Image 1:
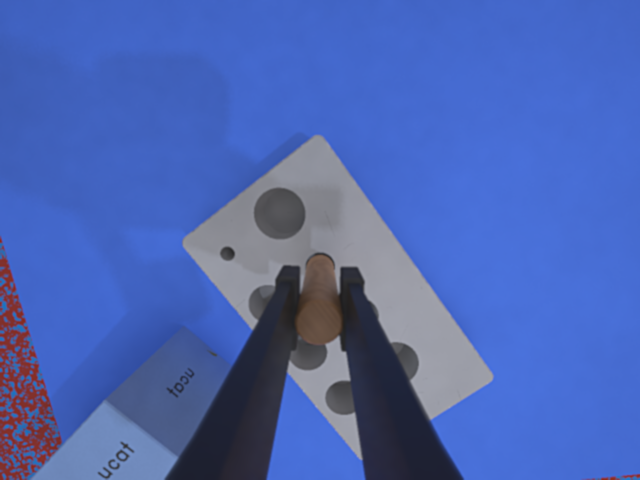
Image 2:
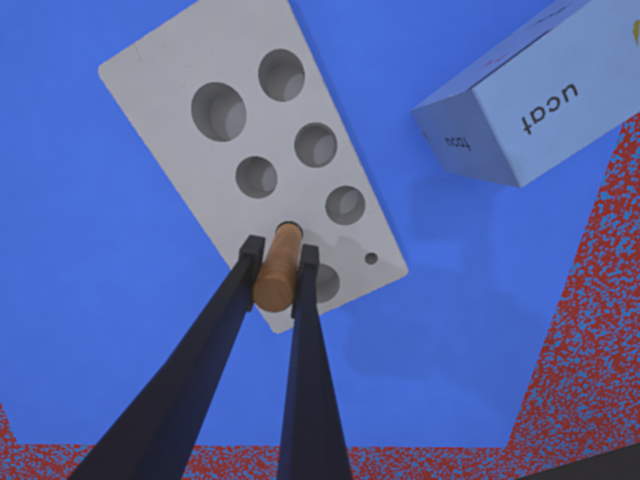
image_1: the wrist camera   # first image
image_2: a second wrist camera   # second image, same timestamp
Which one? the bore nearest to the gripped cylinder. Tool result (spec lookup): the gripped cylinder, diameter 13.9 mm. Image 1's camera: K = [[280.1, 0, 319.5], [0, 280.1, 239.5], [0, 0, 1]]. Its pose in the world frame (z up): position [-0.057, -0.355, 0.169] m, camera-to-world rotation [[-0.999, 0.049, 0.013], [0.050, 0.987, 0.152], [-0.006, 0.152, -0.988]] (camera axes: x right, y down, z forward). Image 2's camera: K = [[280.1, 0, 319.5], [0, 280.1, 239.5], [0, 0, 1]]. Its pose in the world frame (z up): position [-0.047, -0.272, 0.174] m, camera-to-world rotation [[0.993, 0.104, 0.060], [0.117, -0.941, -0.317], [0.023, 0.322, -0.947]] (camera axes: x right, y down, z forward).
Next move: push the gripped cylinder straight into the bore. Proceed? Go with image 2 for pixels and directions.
Yes. It's lined up and straight, so slide it straight in.
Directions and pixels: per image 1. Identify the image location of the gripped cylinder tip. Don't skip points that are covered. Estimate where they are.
(320, 268)
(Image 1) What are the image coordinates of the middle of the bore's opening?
(320, 266)
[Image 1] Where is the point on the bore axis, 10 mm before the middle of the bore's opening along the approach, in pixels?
(320, 272)
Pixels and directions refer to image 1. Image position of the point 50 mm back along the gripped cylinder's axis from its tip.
(319, 306)
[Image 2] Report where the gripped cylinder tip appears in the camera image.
(288, 235)
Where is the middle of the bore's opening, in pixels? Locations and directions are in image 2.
(289, 234)
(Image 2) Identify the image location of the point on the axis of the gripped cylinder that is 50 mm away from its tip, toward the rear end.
(277, 277)
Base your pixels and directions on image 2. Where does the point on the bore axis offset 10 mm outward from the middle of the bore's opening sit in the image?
(287, 240)
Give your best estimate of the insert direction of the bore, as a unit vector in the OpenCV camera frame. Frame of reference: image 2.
[-0.02, -0.32, 0.95]
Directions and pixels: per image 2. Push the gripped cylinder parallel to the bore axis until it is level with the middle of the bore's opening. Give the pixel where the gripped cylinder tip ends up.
(289, 234)
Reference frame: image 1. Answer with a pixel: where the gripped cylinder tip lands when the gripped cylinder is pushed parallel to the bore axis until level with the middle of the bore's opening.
(320, 266)
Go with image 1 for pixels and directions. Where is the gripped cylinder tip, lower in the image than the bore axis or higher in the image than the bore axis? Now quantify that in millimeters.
0.0 mm
